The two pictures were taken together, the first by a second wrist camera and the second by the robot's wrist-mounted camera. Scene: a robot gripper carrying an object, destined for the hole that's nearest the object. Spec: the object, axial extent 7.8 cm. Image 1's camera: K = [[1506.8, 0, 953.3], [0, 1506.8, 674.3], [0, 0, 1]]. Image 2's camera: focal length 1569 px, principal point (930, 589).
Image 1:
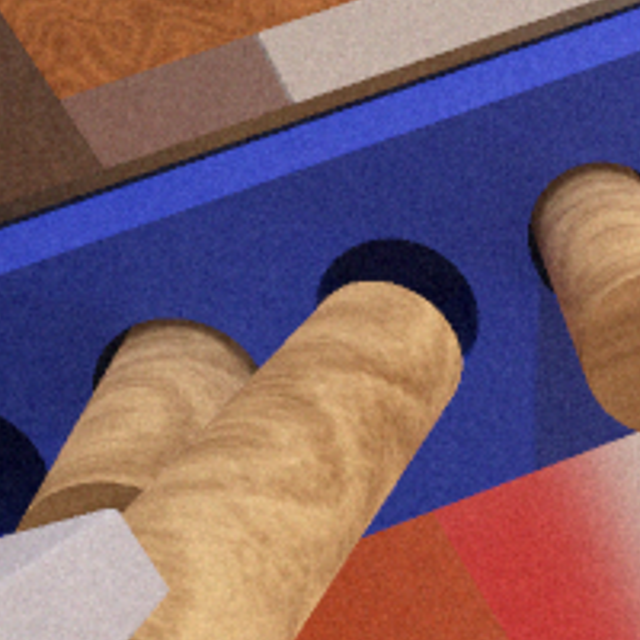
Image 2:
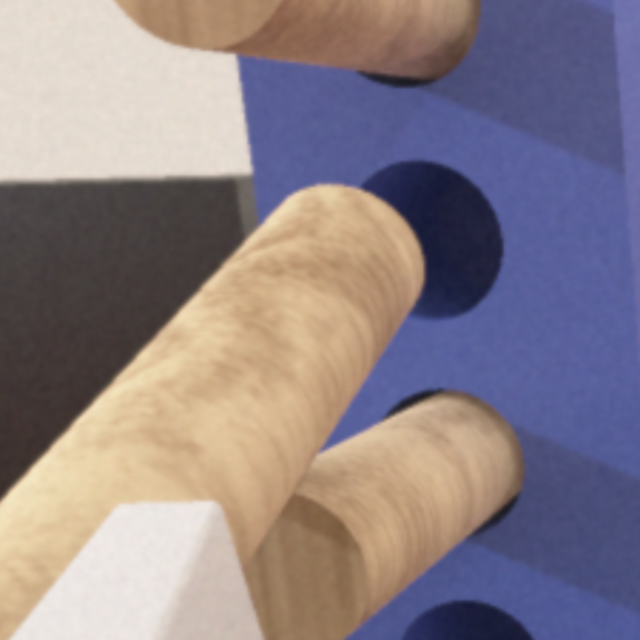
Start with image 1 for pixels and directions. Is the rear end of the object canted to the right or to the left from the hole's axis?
left
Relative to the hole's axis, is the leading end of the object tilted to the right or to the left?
right
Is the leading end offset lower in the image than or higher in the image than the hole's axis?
higher
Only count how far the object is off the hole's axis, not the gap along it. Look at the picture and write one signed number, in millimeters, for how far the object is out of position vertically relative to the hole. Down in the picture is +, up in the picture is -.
-1.3 mm
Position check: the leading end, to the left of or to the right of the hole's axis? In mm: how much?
left, 0.8 mm
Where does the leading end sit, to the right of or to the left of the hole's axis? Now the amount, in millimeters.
left, 0.8 mm
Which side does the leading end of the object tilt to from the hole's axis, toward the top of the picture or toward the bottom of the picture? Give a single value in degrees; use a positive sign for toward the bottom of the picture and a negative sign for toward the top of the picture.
-5
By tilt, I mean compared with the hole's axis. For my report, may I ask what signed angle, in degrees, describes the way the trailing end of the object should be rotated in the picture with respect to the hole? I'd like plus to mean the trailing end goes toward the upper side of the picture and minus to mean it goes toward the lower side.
+5°
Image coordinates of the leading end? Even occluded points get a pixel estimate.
(386, 352)
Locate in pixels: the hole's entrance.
(398, 316)
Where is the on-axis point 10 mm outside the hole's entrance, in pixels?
(398, 341)
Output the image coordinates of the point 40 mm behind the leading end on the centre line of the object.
(228, 554)
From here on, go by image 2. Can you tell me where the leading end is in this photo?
(345, 259)
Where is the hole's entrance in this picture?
(423, 242)
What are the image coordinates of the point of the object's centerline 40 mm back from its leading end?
(182, 468)
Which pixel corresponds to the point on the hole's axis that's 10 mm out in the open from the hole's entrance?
(392, 248)
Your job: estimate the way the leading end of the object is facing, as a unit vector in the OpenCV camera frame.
[-0.01, -0.56, 0.83]
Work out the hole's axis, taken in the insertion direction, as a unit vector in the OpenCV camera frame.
[0.00, -0.27, 0.96]
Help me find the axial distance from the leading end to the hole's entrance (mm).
18.7 mm
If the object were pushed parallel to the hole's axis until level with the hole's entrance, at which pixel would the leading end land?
(409, 246)
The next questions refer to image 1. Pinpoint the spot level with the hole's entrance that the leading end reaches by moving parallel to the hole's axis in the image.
(388, 305)
